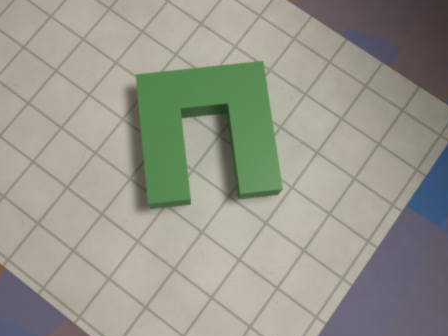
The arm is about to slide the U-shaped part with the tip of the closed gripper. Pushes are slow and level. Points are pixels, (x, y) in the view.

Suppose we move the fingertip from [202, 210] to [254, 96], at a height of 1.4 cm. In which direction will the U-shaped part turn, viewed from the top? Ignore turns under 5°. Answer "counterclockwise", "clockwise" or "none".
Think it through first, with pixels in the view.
In the view, it goes mostly up.
The center of mass is at [206, 128].
The push's line passes right of the center of mass.
Pushing up, right of the center of mass, turns it counterclockwise.
Answer: counterclockwise
